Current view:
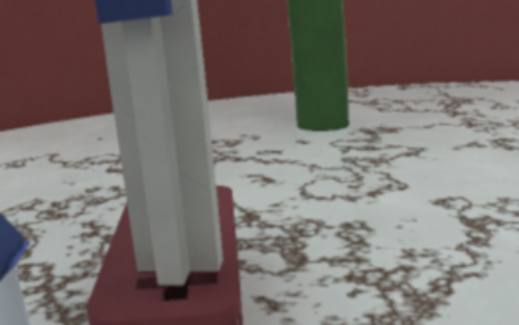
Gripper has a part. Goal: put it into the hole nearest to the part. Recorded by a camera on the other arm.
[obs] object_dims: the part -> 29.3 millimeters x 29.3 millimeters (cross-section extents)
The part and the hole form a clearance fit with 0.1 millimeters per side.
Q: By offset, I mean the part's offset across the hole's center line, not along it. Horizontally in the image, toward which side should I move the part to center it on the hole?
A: The left.

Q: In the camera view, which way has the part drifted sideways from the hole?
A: To the right

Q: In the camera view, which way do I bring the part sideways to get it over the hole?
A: To the left

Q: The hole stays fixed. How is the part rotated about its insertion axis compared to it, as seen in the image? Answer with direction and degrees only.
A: clockwise 9.8 degrees

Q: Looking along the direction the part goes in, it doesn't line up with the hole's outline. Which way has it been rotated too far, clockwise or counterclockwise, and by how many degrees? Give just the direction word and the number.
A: clockwise 9.8
